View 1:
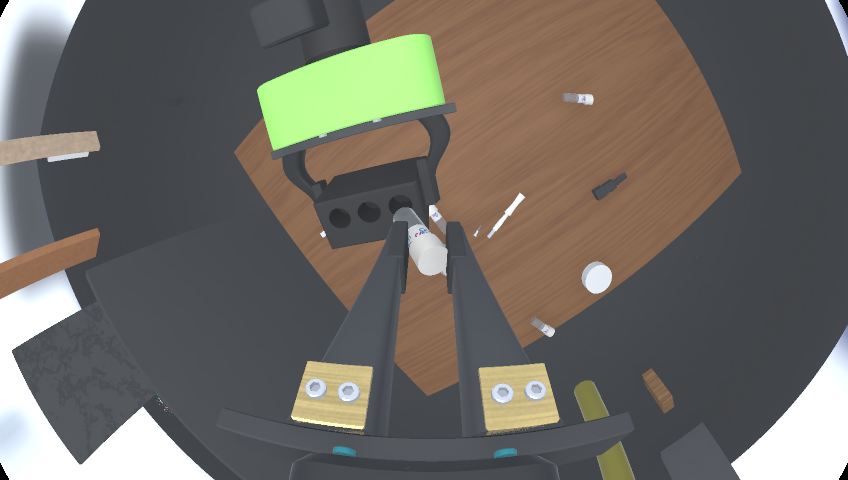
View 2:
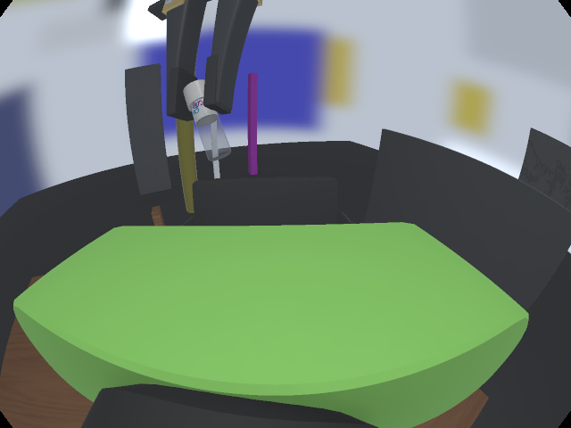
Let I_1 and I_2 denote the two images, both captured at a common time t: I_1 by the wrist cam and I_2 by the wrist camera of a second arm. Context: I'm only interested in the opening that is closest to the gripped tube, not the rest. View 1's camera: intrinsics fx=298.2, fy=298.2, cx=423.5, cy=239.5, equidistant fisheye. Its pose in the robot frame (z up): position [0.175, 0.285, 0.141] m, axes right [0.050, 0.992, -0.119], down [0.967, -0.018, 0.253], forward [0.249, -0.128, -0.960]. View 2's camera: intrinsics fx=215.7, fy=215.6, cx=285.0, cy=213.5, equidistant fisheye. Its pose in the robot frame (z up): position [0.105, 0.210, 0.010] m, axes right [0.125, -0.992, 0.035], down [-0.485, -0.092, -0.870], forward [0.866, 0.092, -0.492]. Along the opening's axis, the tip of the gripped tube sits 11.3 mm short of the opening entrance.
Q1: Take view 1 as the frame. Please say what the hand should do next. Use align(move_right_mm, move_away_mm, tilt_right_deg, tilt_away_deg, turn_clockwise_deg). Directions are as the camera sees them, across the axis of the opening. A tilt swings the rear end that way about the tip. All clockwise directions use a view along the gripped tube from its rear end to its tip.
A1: align(-2.8, -0.6, -21, 5, 0)
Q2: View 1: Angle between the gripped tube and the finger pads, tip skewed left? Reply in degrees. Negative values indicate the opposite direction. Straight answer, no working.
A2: 22
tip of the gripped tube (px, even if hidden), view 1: (403, 217)
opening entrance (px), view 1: (400, 205)
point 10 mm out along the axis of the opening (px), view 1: (398, 214)
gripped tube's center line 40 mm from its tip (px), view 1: (431, 257)
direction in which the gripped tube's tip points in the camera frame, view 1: [-0.36, -0.50, 0.79]
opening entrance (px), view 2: (224, 178)
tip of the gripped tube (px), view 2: (220, 156)
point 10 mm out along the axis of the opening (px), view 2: (224, 158)
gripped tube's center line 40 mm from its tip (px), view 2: (197, 92)
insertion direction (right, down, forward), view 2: [0.01, 0.98, 0.19]
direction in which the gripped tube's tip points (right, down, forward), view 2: [0.37, 0.92, 0.11]
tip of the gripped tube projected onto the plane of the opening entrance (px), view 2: (220, 178)
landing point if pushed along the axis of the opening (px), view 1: (405, 207)
